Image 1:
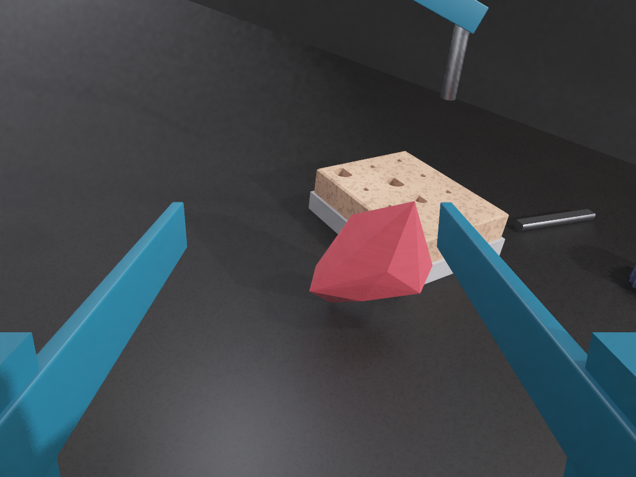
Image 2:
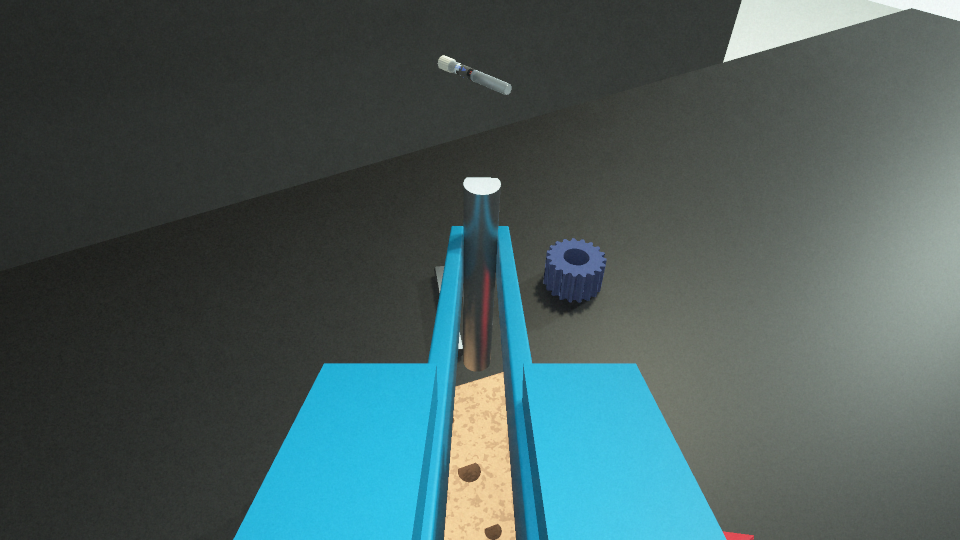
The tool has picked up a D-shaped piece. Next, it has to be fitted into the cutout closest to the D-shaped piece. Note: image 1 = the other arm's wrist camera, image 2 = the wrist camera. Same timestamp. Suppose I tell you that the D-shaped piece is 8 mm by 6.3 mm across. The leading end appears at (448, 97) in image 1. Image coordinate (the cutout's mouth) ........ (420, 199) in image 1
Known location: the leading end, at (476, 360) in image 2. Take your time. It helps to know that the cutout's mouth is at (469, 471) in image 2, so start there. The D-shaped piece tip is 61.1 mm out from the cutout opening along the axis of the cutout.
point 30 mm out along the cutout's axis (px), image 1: (431, 151)
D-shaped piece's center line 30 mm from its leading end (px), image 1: (460, 37)
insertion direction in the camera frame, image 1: [-0.09, 0.83, 0.55]
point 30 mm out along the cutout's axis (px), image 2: (469, 424)
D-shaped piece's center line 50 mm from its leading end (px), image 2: (480, 227)
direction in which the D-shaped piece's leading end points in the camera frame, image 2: [-0.02, 0.73, 0.69]
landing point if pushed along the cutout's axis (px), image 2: (474, 468)
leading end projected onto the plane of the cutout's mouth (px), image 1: (423, 201)
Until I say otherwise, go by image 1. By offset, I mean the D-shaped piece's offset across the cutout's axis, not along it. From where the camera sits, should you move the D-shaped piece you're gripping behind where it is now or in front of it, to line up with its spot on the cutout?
Behind
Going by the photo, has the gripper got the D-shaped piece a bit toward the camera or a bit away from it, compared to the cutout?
A bit toward the camera, 1.3 mm.
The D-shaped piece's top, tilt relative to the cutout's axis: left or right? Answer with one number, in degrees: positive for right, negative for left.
-2
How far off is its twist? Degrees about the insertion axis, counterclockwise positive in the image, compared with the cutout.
-21
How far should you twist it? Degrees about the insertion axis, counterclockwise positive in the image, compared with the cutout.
+21
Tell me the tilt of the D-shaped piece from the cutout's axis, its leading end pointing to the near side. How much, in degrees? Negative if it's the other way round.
-1
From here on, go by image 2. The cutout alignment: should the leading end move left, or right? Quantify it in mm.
left, 2.0 mm
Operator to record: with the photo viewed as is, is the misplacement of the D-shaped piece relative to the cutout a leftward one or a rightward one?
Rightward
